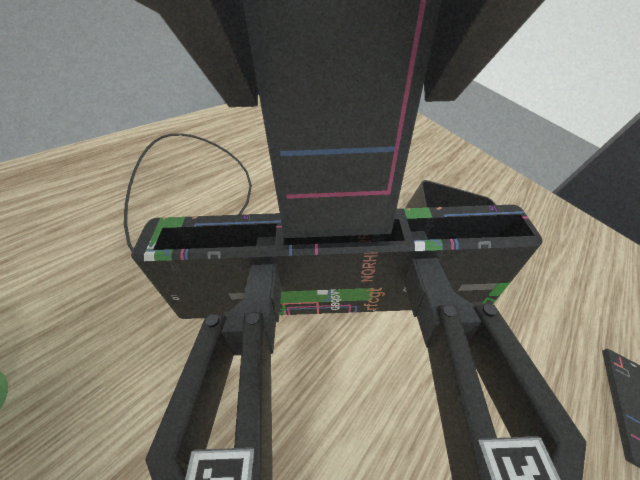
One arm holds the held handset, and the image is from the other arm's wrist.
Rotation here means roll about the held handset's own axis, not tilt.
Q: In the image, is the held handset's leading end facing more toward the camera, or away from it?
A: Away

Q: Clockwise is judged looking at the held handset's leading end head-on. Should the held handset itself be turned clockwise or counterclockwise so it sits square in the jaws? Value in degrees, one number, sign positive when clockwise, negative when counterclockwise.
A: -2
